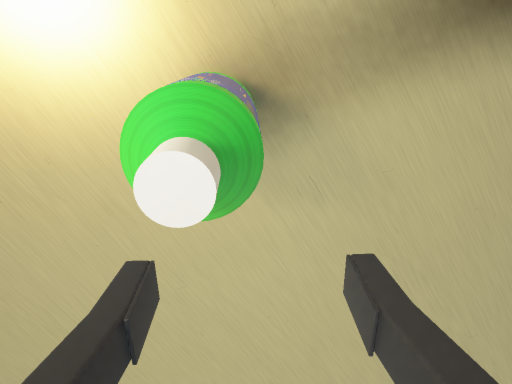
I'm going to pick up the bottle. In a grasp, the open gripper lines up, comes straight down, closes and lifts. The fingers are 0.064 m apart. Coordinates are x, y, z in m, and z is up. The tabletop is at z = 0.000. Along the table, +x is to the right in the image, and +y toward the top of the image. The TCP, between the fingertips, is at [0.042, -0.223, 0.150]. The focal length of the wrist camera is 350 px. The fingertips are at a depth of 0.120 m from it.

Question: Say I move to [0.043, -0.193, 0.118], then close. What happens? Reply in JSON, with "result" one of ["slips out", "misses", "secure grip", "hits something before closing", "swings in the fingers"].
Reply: {"result": "hits something before closing"}

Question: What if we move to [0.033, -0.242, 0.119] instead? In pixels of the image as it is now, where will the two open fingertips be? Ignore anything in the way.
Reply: [157, 274] and [302, 269]

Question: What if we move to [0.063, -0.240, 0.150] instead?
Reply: [220, 318] and [396, 312]
